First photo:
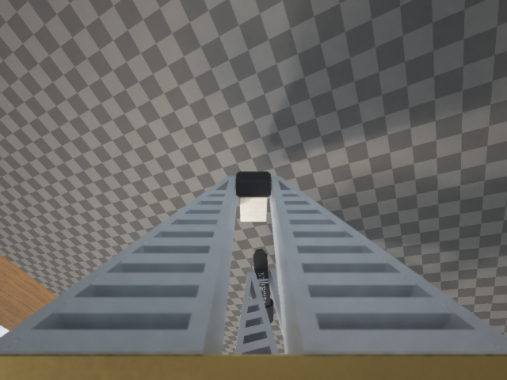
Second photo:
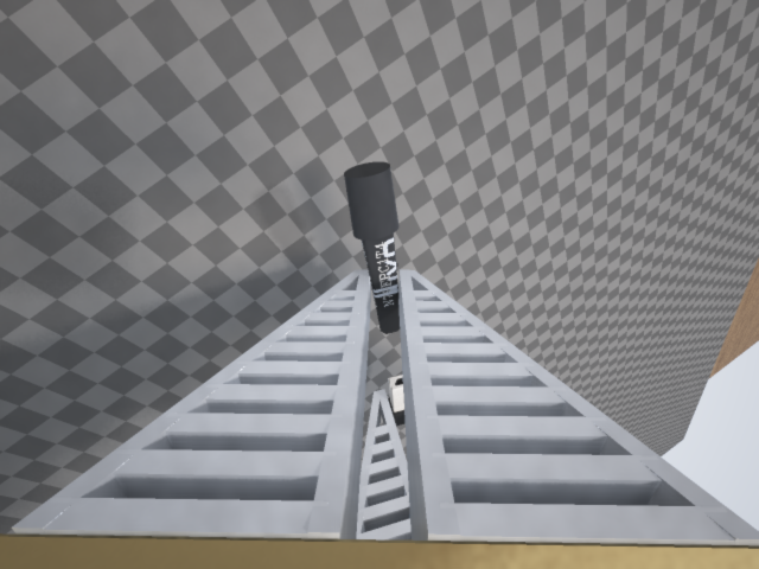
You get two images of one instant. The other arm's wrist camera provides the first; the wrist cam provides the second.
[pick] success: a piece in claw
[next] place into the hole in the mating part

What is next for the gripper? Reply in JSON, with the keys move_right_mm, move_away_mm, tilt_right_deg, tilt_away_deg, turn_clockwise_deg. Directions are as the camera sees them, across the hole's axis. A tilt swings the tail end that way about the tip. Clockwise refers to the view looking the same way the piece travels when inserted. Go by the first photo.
{"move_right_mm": -3.5, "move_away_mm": -3.0, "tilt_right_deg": -4, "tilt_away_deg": 6, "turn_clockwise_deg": -1}
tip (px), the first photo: (259, 249)
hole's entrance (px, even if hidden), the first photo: (253, 217)
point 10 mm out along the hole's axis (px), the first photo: (253, 233)
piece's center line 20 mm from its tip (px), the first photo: (261, 275)
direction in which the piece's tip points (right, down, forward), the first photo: [-0.07, -0.89, -0.44]
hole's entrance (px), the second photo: (405, 380)
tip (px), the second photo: (391, 331)
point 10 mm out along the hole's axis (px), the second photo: (404, 363)
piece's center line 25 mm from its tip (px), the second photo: (384, 281)
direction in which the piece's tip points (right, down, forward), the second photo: [0.12, 0.72, 0.69]
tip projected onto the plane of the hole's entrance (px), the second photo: (394, 376)
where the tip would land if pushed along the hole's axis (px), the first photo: (260, 214)
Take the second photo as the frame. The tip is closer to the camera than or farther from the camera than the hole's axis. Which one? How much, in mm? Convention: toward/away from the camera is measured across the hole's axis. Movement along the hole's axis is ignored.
2.0 mm farther
